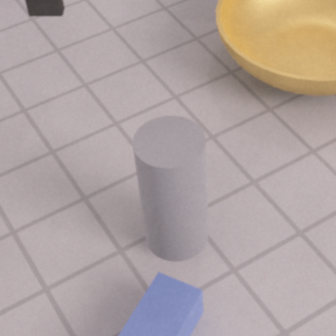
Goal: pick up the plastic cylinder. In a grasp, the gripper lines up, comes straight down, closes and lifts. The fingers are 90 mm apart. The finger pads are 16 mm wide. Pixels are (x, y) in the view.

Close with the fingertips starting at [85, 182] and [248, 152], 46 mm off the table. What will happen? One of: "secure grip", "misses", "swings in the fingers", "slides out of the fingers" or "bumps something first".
secure grip
